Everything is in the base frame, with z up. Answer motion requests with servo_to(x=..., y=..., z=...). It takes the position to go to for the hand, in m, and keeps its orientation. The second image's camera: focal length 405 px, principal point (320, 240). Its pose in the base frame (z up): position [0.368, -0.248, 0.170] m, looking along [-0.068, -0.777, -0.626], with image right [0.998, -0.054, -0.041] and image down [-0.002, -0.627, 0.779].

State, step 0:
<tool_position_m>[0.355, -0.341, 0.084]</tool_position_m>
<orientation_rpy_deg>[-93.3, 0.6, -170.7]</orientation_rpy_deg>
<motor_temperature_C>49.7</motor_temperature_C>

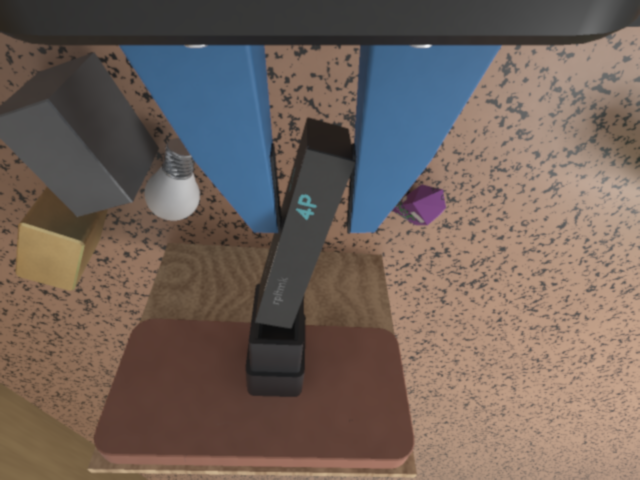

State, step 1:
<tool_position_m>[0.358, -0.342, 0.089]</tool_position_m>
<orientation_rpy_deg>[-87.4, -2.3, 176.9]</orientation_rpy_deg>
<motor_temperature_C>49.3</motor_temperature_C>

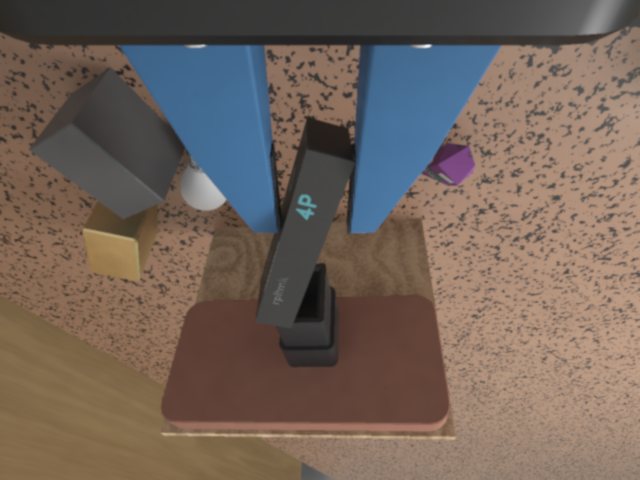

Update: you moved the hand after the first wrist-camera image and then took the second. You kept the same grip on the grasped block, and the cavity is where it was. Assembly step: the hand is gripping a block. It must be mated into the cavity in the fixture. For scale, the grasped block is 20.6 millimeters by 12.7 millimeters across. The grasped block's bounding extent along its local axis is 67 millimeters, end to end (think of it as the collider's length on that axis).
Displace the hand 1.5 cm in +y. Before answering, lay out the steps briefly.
Now at [0.358, -0.342, 0.089]
Move by [0.000, 0.015, 0.000]
x: 0.358 + 0.000 = 0.358
y: -0.342 + 0.015 = -0.327
z: 0.089 + 0.000 = 0.089
Final answer: servo_to(x=0.358, y=-0.327, z=0.089)
